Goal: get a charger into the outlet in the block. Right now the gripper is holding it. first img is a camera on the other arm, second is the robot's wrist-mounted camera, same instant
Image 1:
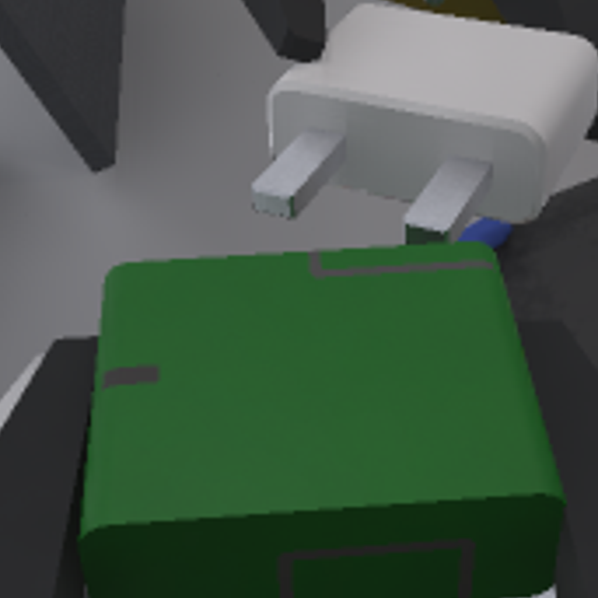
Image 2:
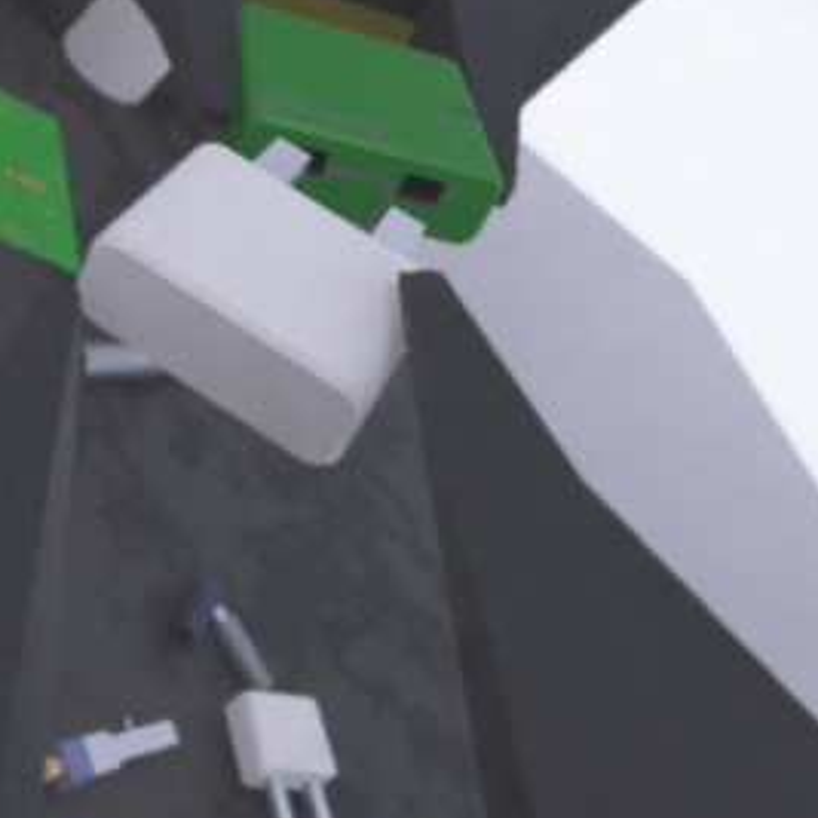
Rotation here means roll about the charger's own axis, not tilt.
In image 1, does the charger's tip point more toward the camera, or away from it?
toward
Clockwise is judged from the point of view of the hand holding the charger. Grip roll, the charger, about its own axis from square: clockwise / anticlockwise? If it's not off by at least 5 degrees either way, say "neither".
clockwise
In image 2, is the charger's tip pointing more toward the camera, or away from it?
away
